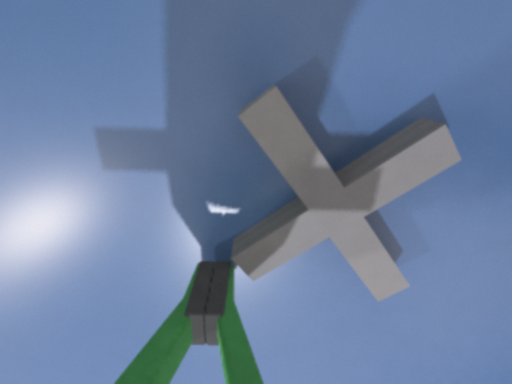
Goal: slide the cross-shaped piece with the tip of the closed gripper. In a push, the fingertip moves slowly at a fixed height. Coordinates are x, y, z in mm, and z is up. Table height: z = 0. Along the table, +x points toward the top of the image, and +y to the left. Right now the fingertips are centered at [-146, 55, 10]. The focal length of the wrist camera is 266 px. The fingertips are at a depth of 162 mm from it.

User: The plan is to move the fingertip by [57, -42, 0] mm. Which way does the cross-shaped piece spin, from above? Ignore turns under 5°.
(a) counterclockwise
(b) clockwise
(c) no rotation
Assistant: b

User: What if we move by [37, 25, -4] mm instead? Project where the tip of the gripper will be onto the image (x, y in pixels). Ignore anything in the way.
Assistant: [168, 218]
